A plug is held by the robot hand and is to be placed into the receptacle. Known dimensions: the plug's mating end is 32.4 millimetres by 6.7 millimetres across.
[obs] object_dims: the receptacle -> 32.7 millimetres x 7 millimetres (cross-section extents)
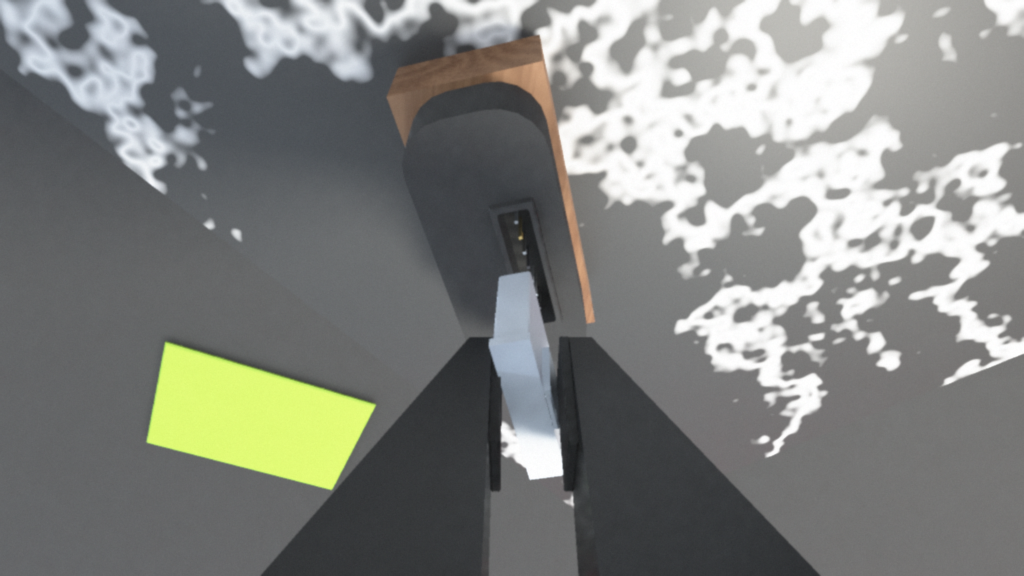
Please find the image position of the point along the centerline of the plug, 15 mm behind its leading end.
[530, 380]
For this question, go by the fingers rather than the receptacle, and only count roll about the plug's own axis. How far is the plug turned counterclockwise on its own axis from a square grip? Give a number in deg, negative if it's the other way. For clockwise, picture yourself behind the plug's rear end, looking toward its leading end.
12.9
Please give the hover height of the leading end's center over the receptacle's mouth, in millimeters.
13.8
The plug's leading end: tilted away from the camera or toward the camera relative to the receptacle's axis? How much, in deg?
6.8° away
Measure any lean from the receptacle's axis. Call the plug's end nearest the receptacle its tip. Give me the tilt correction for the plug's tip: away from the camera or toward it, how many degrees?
Toward the camera, 6.8°
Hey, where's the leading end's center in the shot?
[530, 335]
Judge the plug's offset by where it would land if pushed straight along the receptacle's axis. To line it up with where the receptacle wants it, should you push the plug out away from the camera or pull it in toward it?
Pull in
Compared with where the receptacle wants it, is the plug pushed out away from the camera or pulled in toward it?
Pushed out
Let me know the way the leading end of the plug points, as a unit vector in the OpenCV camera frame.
[0.03, -0.53, 0.85]
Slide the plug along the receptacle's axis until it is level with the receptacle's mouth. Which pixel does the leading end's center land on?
[529, 295]
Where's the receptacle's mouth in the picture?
[528, 271]
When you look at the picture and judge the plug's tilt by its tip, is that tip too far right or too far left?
The tip is too far right.
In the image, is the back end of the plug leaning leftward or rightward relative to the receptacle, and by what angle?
Leftward, 1.5°
